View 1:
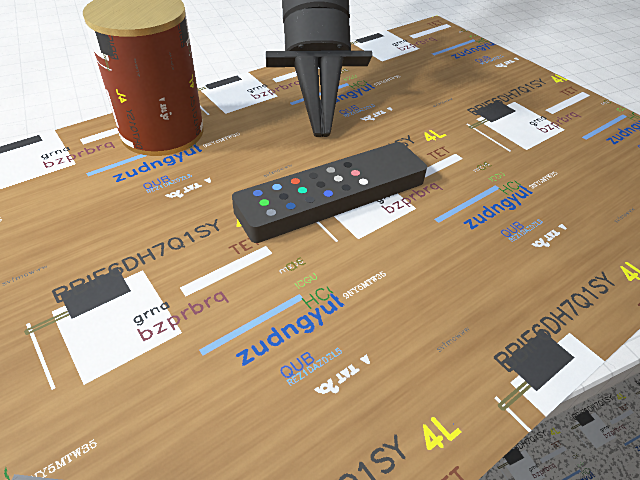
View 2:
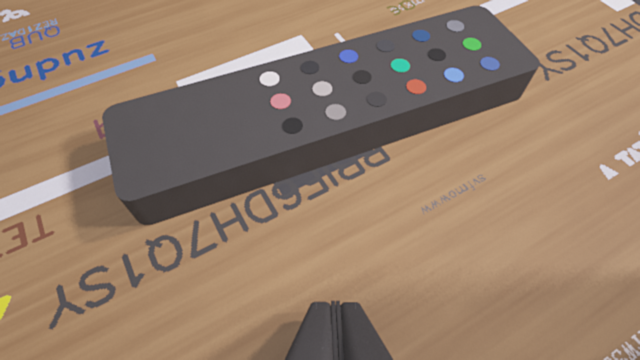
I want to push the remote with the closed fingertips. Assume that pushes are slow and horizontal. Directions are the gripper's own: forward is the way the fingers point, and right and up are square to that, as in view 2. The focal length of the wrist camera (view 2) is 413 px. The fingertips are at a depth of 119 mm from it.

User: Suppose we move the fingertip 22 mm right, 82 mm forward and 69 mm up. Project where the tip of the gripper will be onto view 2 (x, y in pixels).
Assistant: (384, 59)

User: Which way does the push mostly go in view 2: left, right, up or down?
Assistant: up

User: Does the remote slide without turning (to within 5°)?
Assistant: No
